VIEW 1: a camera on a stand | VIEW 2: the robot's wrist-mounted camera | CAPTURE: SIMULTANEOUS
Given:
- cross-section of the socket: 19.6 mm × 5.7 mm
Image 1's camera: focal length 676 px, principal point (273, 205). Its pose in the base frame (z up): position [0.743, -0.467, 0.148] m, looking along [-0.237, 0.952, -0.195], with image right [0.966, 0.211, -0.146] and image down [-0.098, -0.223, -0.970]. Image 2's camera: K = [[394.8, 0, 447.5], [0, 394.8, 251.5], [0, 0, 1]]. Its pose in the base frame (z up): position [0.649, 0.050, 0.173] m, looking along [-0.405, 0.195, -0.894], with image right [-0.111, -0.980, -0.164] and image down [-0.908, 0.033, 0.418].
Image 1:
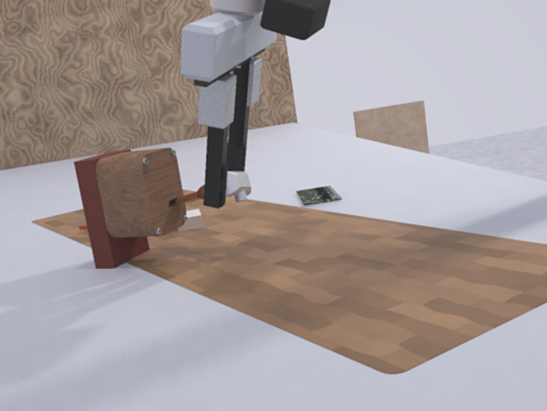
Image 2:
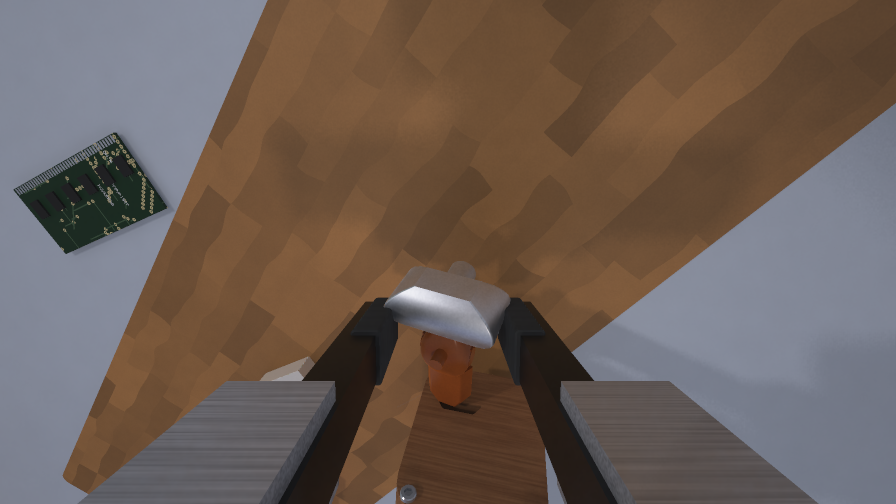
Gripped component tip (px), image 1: (178, 201)
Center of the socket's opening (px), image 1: (173, 202)
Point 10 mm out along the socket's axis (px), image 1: (183, 201)
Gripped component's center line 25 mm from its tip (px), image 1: (202, 194)
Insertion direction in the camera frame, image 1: [-0.90, 0.05, 0.43]
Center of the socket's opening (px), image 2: (458, 406)
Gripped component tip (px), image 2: (447, 400)
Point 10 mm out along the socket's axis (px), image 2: (461, 389)
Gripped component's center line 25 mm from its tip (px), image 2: (447, 364)
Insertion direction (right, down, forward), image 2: [-0.09, 0.90, 0.44]
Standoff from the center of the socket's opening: 1.4 mm
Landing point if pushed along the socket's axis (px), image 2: (447, 402)
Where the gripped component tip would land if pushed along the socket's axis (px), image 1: (177, 201)
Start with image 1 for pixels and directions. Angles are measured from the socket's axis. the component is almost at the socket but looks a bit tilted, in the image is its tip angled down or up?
its tip is angled down.
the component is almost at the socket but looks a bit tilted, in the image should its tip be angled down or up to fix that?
its tip should be angled up.
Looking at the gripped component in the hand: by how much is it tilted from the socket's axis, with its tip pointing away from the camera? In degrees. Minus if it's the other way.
-1
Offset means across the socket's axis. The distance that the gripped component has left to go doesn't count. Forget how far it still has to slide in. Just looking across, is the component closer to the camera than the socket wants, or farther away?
farther away
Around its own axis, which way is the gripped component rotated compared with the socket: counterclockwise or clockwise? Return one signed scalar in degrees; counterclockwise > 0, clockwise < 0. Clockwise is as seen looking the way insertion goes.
-12
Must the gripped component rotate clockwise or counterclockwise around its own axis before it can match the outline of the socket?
Counterclockwise
